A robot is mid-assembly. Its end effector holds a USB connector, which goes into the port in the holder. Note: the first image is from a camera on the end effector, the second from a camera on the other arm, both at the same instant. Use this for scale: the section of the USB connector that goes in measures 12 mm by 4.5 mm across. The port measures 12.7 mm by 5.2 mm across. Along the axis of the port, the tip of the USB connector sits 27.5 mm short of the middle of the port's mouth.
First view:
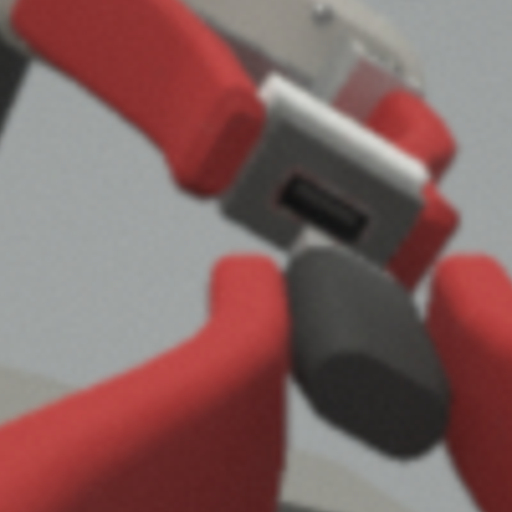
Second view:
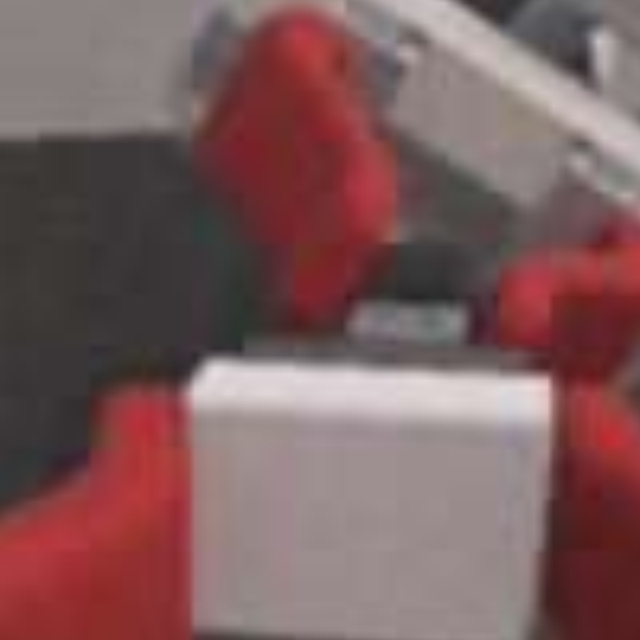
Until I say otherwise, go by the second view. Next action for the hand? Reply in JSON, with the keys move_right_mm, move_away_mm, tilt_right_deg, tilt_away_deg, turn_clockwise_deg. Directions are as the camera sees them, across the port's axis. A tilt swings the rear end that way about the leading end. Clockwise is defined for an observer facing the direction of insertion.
{"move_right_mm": 0.0, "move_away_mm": 0.0, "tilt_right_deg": 0, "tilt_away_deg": 0, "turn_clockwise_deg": 0}
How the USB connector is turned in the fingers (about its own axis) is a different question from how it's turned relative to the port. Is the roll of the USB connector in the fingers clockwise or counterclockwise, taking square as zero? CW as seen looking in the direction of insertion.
Clockwise
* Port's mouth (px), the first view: (323, 210)
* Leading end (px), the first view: (339, 268)
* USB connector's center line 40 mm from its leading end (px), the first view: (375, 398)
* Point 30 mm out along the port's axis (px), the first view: (341, 274)
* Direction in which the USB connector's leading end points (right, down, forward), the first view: [0.02, -0.31, 0.95]
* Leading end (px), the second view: (403, 353)
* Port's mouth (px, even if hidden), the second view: (383, 433)
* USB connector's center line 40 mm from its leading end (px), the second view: (424, 272)
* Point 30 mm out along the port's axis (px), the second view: (404, 347)
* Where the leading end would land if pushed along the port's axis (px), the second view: (383, 433)
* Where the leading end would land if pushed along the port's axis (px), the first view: (323, 210)
